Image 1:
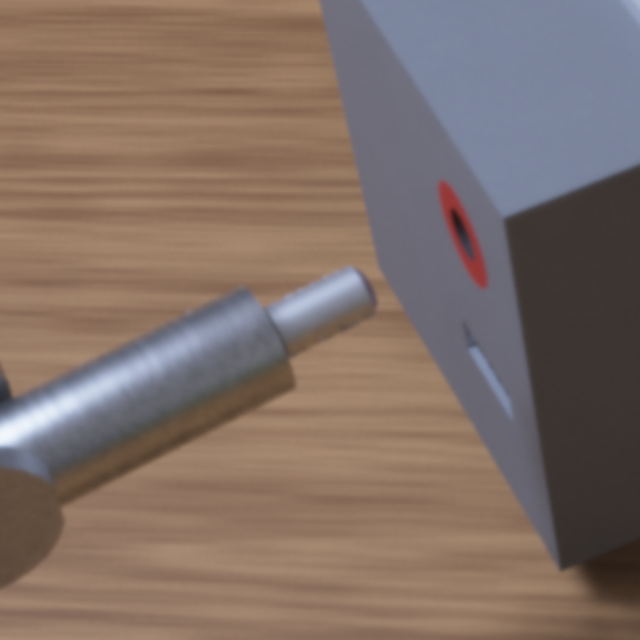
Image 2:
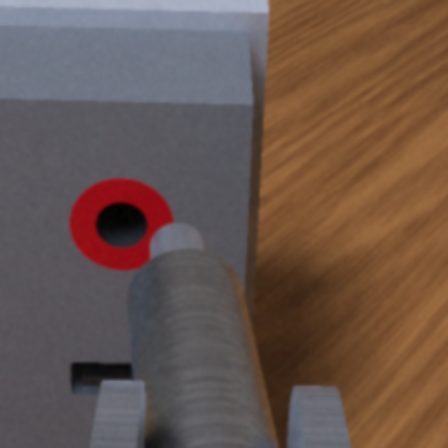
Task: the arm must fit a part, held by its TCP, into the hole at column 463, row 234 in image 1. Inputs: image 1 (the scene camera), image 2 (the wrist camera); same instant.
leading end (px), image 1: [367, 287]
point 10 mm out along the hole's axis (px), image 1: [372, 270]
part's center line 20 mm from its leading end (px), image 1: [183, 379]
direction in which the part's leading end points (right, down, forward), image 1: [0.84, -0.46, 0.28]
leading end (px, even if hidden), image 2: [176, 242]
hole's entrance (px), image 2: [121, 225]
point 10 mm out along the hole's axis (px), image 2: [115, 269]
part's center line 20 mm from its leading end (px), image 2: [193, 352]
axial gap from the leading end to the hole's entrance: 12.3 mm
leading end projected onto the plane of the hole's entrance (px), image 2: [179, 188]
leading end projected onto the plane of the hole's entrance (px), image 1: [482, 241]
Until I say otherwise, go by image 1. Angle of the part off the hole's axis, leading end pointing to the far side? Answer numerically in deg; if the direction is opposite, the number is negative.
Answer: +4
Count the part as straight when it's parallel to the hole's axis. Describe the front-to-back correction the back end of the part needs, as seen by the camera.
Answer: Leaning away from the camera
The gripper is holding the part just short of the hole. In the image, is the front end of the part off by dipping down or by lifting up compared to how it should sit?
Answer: up
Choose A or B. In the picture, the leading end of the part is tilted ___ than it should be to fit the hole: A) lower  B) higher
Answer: B
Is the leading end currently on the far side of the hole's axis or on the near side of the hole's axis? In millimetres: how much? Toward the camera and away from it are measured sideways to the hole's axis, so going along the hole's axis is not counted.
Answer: 7.8 mm to the near side
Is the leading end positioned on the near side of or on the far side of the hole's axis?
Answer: near side
